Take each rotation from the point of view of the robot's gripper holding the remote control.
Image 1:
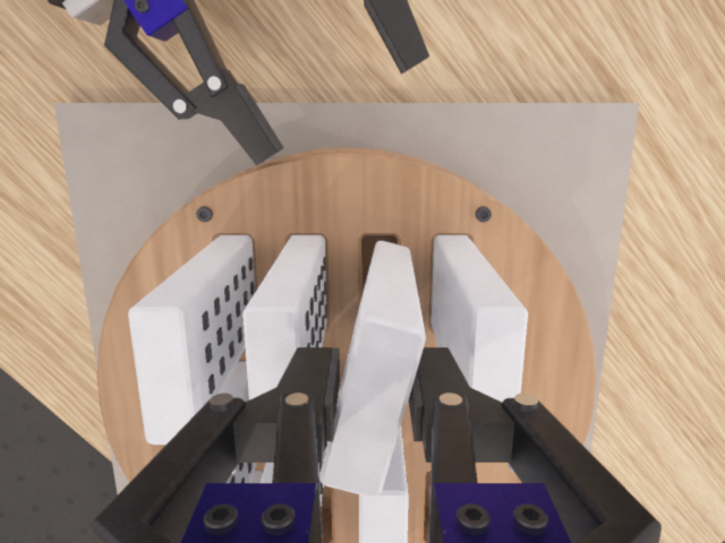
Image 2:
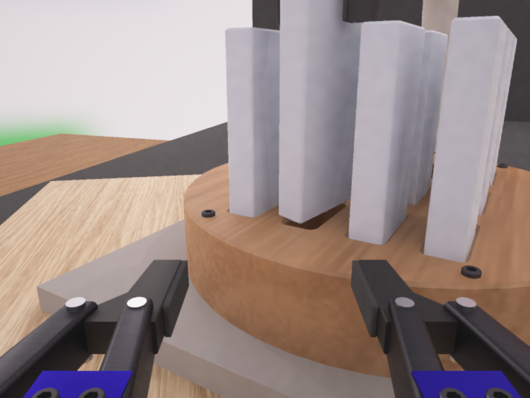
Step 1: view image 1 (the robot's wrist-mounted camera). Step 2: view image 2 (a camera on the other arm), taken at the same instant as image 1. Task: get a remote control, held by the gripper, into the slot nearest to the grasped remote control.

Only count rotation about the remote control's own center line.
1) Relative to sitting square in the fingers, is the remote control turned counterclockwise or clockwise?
Clockwise

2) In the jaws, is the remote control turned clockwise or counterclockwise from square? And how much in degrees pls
14° clockwise
